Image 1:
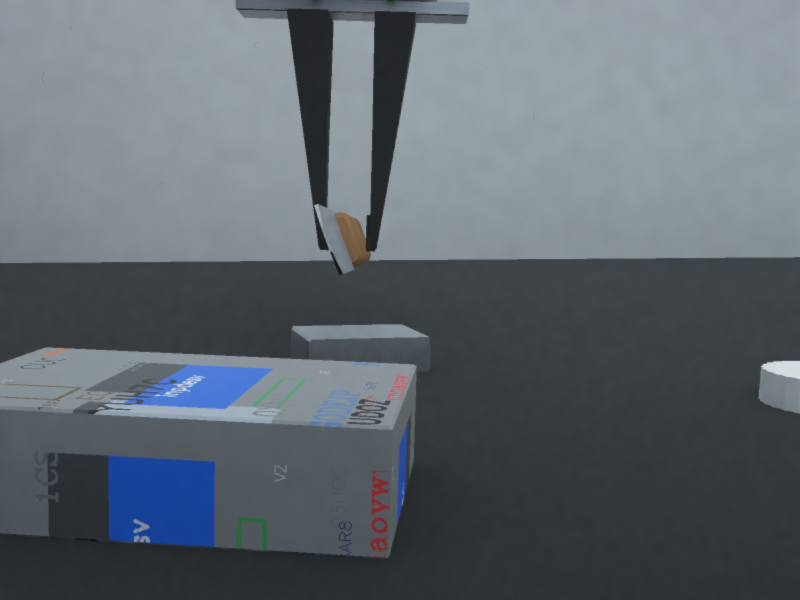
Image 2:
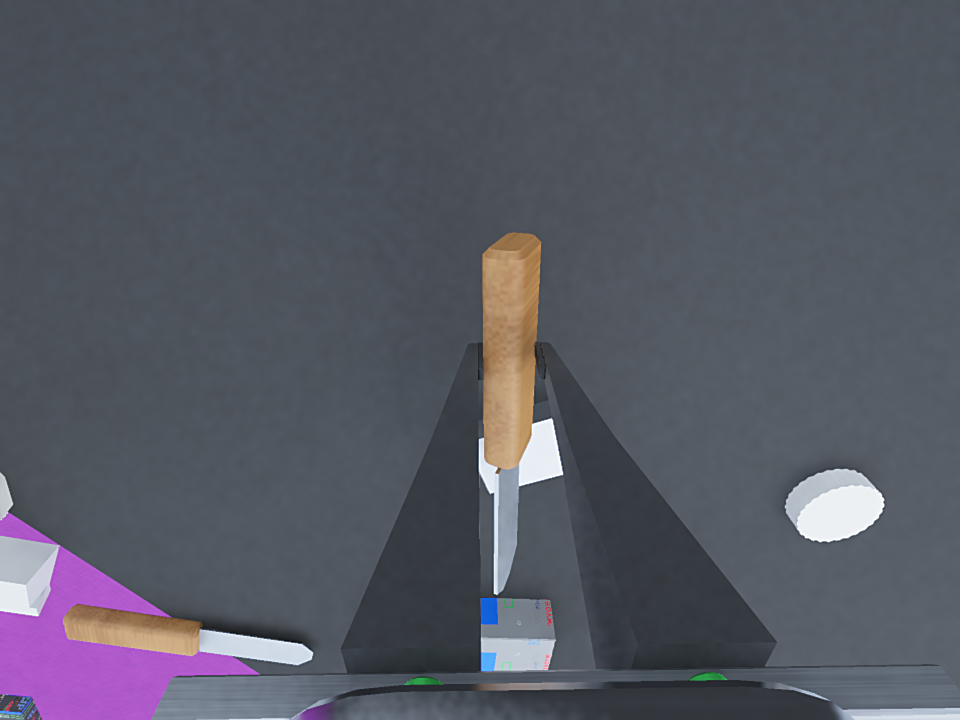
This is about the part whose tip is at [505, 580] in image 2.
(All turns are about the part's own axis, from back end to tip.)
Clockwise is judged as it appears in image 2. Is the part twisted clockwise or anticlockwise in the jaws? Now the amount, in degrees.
21.4 degrees clockwise
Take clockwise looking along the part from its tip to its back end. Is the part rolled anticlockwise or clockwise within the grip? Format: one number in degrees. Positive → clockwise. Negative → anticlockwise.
-21.4
